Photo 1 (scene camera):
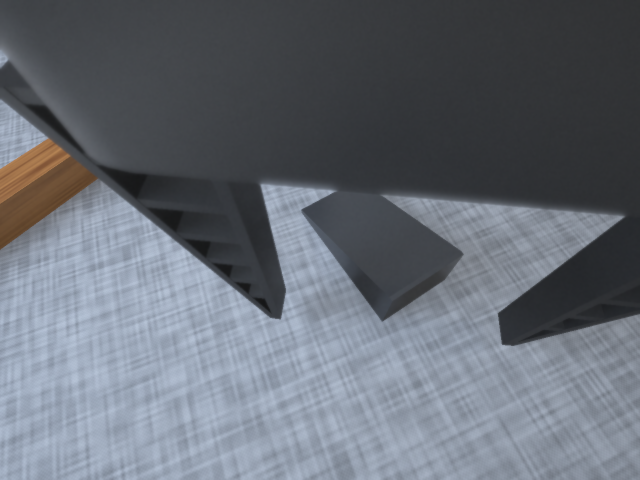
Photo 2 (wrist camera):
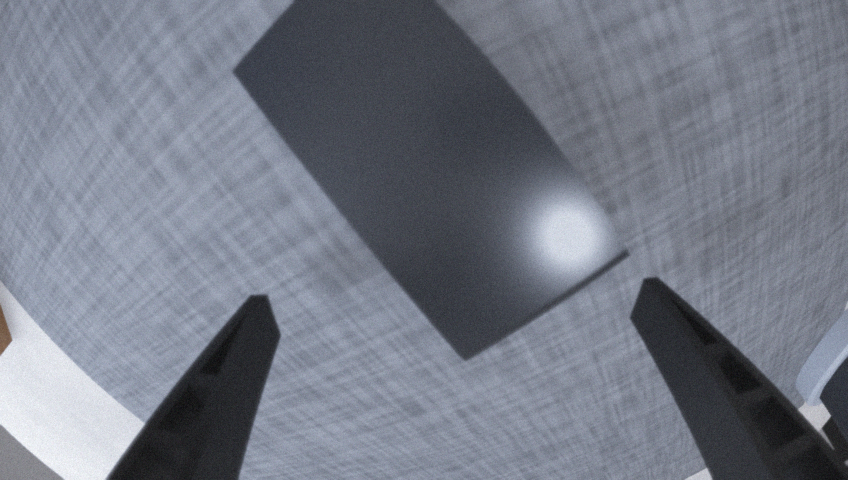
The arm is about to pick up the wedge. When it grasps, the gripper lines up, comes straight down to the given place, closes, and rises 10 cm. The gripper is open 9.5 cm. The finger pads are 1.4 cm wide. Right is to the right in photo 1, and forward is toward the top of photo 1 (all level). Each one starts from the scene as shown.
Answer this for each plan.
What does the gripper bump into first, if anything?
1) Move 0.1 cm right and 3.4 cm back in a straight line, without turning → Nothing
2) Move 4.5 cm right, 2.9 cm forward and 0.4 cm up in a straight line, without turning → The wedge
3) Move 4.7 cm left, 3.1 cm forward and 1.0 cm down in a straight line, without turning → The wedge
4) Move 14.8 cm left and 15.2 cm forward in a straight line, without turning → The wedge
